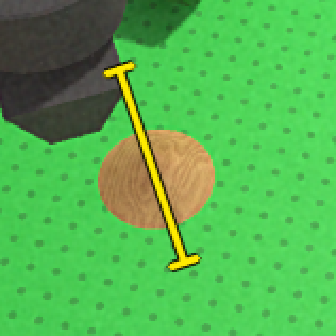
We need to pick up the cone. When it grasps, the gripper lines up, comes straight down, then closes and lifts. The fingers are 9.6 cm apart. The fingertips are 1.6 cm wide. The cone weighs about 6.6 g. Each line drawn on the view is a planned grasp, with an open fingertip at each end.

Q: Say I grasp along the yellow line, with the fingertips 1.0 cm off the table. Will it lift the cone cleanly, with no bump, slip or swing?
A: No
